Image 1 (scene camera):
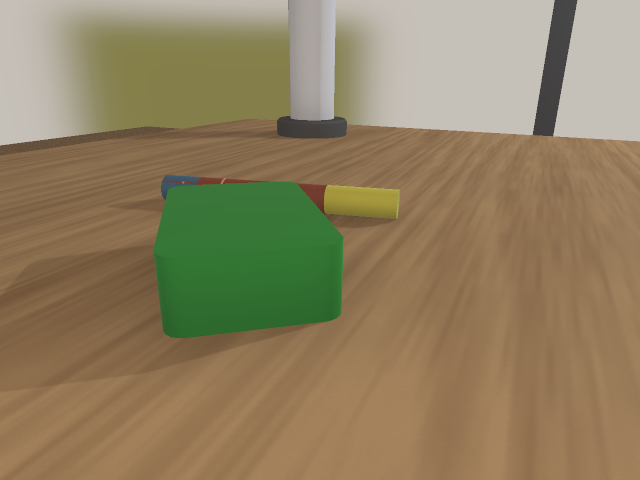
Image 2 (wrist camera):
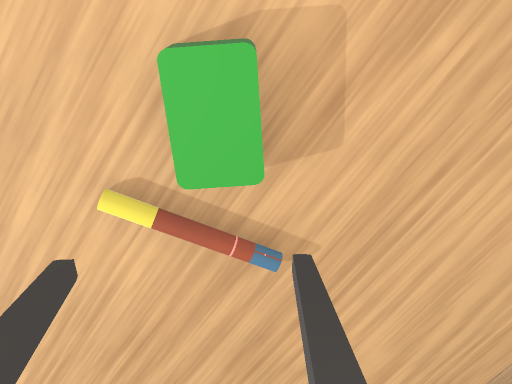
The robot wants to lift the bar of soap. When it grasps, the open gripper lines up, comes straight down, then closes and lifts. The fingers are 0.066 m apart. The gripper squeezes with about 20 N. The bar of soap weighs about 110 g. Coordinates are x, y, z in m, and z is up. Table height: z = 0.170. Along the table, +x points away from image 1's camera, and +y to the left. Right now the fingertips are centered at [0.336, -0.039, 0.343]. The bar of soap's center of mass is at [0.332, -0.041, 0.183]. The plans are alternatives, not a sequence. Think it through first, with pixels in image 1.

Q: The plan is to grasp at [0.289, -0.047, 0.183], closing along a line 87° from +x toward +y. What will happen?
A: Open fingertips: [134, 289] and [349, 296]
Their height above the table: 0.013 m
Way in: clear.
The fingers overlap it by 0.014 m from their tips.
They meet a corner or a slope.
That's too steep for friction to hold.
Answer: It slips out as the fingers close.

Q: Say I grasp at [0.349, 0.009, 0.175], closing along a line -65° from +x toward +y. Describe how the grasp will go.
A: Open fingertips: [46, 257] and [210, 235]
Their height above the table: 0.005 m
Way in: a finger hits the bar of soap at [205, 188].
Answer: A finger hits the bar of soap on the way in.

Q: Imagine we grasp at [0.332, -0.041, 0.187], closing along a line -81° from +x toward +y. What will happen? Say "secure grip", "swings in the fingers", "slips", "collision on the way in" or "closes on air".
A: Open fingertips: [153, 236] and [326, 228]
Their height above the table: 0.017 m
Way in: clear.
The fingers overlap it by 0.009 m from their tips.
Width at the pads: 0.058 m
Once gripped, the pads press on it about 5° from head-on.
Weight: about 110 g
Center of mass: [243, 241], 0.001 m horizontally from the middle of where it's gripped
The pads can hold that.
Answer: secure grip

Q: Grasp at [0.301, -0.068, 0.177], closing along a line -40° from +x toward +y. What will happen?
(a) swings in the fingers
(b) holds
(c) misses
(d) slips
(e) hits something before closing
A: Open fingertips: [233, 331] and [366, 262]
Their height above the table: 0.007 m
Way in: clear.
The fingers overlap it by 0.019 m from their tips.
They meet a corner or a slope.
That's too steep for friction to hold.
Answer: d

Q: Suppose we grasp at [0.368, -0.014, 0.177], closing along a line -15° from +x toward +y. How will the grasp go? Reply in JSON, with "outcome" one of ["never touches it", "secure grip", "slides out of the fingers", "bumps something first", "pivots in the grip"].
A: Open fingertips: [155, 252] and [227, 209]
Their height above the table: 0.007 m
Way in: clear.
The fingers overlap it by 0.020 m from their tips.
They meet a corner or a slope.
That's too steep for friction to hold.
Answer: {"outcome": "slides out of the fingers"}
